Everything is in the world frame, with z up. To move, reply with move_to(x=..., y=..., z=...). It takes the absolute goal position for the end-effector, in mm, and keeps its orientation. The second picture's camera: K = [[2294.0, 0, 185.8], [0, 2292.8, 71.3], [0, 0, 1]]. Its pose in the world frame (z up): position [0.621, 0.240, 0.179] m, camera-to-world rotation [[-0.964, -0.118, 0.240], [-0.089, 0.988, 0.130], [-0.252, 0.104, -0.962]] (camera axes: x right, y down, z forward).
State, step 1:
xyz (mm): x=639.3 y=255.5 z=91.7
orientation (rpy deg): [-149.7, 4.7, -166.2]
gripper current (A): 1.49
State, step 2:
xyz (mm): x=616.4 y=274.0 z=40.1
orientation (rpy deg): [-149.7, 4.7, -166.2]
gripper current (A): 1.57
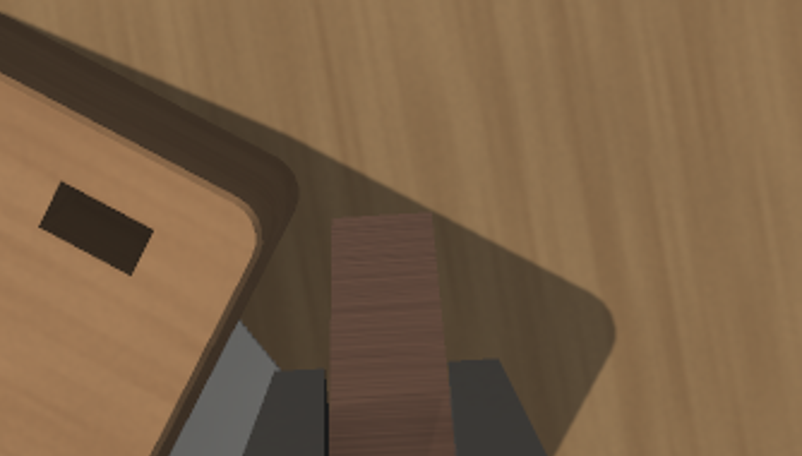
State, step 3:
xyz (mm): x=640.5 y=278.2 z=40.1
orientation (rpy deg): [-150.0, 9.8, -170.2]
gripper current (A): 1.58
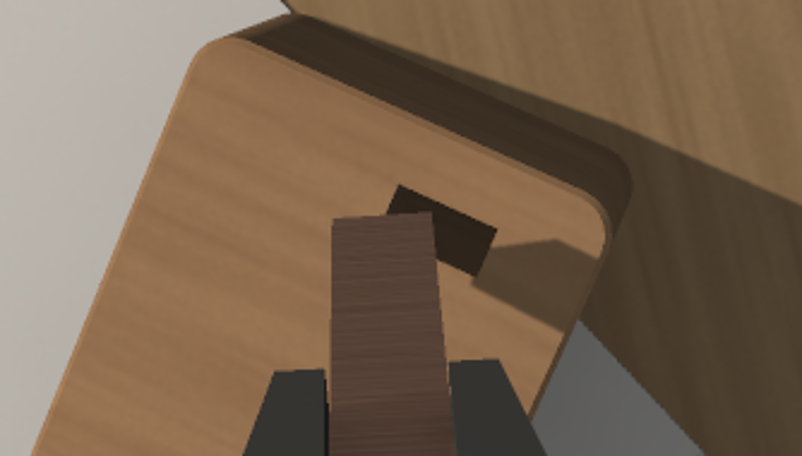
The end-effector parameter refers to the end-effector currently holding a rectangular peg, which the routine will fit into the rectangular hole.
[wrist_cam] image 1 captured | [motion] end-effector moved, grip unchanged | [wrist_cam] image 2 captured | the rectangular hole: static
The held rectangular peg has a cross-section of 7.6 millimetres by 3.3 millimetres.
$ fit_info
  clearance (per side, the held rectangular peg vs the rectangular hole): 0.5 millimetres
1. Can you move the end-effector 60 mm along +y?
move_to(x=640.5, y=338.2, z=40.1)
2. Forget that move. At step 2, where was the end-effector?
x=616.4 y=274.0 z=40.1
